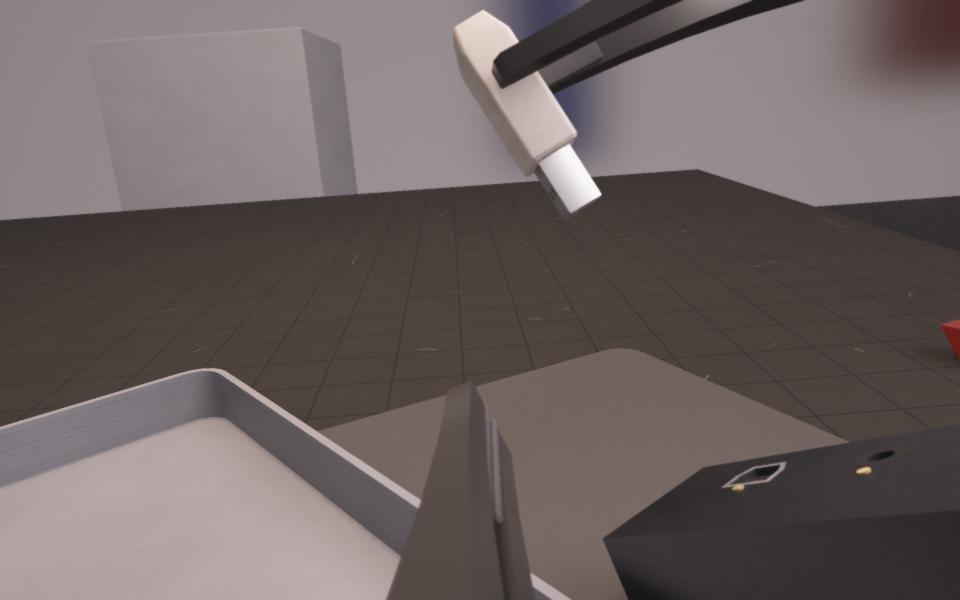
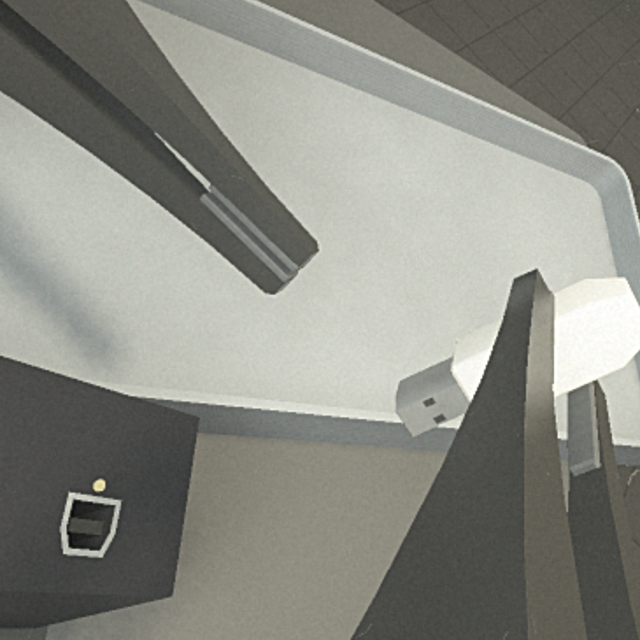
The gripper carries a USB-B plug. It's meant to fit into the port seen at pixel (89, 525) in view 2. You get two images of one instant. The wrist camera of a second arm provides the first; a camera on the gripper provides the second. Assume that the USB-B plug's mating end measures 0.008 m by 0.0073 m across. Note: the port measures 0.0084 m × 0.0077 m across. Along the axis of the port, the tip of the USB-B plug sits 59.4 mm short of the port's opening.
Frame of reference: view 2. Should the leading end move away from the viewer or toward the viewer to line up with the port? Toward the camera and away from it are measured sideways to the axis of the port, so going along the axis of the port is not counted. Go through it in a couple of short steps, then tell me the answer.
View 2: leading end at (406, 411), port at (89, 525)
View 1: leading end at (583, 208), port at (757, 474)
Let g be the gap along the axis, d the offset away from view 2's camera, and s the offset downward in view 2
s ≈ -4.4 mm
In view 2 it looks 44.1 mm out along the axis: 0.64 g + 0.77 d + 0.02 s = 44.1
In view 1 it looks 57.1 mm out along the axis: 0.97 g + 0.07 d + 0.24 s = 57.1
Solving: g = 59.4 mm, d = 8.0 mm
Answer: toward

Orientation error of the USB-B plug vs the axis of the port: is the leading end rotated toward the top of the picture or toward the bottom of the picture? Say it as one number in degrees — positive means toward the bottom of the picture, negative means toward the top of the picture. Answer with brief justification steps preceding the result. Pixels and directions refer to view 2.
Leading end at (406, 411)
30 mm back along its center line: (567, 338)
If it were straight, that would be at (573, 365)
The difference has a component of 28.1 px toward the top of the picture
At about 6.3 px/mm, that's 28.1 / 6.3 = 4.5 mm
Its rear end leans asin(4.5 / 30) = 9° that way, so its leading end points toward the bottom of the picture
Answer: 9

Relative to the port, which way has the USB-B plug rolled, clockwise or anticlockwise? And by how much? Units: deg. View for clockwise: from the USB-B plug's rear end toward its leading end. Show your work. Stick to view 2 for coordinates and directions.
Across its leading end, its midline runs from (394, 393) to (418, 429)
Matched to the port, that would run from (394, 405) to (418, 417)
So it's rolled about 36° clockwise
Answer: 36° clockwise

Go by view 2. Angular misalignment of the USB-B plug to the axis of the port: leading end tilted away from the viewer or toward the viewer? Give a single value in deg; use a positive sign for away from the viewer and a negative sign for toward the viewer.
-6
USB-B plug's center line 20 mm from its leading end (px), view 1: (529, 123)
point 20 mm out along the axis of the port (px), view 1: (711, 375)
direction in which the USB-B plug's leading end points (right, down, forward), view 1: [0.53, 0.84, -0.04]
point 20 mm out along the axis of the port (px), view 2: (182, 500)
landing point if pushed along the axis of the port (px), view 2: (127, 489)
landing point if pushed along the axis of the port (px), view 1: (711, 493)
